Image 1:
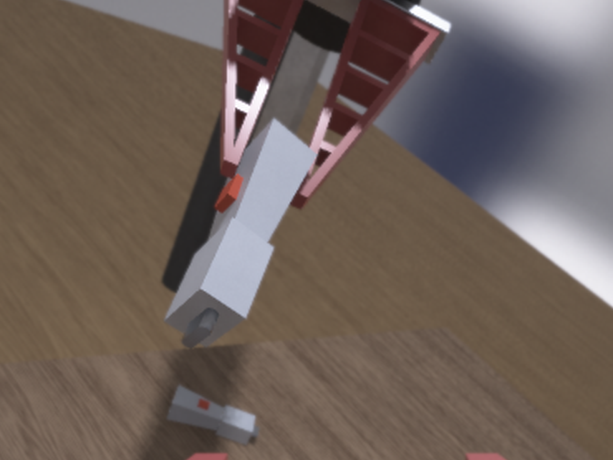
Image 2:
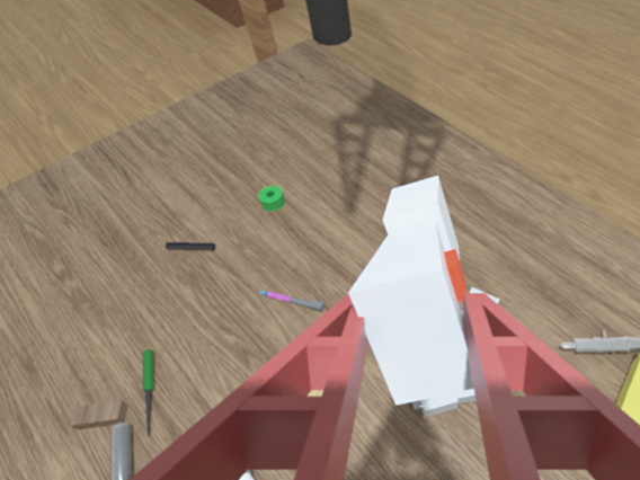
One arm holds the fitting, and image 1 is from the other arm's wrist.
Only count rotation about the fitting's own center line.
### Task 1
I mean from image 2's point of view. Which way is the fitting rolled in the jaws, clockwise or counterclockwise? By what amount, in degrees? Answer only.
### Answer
17 degrees counterclockwise

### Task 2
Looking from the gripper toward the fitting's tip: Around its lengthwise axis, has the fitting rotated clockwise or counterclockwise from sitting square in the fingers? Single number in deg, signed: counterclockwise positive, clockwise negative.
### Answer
17

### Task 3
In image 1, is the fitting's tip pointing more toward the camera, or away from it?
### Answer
Toward
